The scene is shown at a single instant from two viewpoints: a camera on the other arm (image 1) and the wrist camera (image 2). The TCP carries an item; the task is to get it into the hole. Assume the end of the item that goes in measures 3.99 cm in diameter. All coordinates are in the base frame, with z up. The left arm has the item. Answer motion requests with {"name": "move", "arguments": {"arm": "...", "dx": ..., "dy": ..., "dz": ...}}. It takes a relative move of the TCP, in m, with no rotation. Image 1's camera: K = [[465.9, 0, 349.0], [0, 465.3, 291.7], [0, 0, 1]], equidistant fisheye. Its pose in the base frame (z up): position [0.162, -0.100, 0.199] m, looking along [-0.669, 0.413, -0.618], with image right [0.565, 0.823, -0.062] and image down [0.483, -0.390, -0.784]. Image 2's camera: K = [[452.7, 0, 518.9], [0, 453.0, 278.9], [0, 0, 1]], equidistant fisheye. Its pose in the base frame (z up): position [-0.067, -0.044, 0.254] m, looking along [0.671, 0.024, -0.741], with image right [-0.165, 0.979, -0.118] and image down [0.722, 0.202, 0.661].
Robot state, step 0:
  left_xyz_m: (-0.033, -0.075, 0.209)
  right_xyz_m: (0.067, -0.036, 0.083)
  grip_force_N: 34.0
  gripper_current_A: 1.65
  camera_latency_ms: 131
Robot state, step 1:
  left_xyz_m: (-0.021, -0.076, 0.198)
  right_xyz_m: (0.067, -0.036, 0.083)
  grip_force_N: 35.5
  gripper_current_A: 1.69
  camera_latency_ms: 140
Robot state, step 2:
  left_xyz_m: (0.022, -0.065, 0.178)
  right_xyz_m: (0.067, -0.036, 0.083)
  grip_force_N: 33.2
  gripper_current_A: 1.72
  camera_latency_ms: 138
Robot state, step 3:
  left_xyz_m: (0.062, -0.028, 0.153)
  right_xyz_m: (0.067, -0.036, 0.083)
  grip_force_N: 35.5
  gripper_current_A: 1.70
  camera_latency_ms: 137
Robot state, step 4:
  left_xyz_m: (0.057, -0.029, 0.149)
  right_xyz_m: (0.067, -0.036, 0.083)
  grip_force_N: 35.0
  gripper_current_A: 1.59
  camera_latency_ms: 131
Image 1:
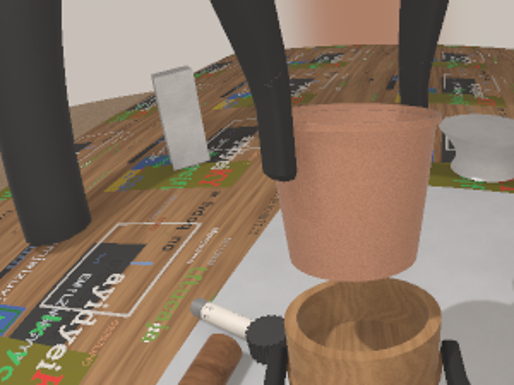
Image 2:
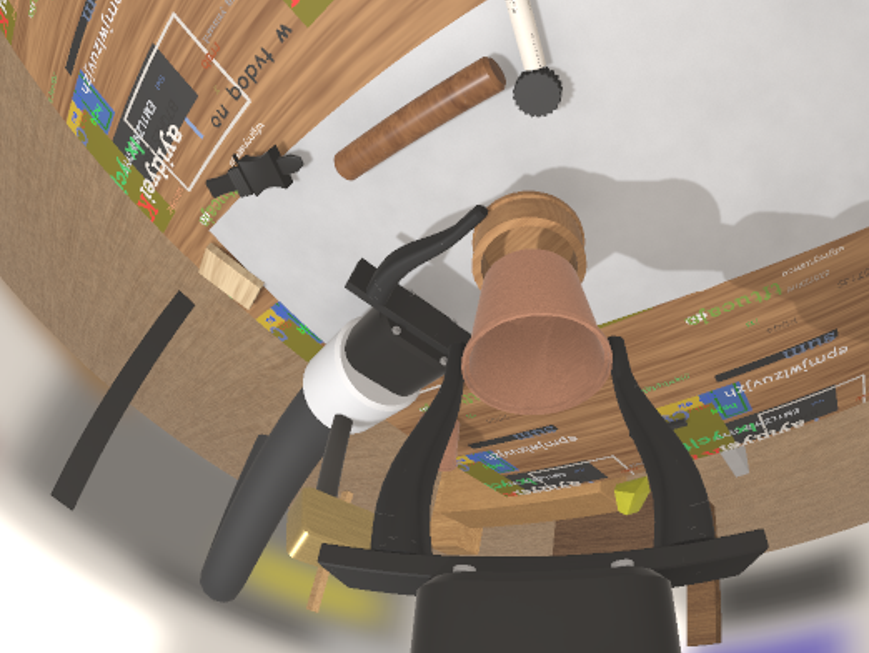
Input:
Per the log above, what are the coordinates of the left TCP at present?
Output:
(0.057, -0.029, 0.149)
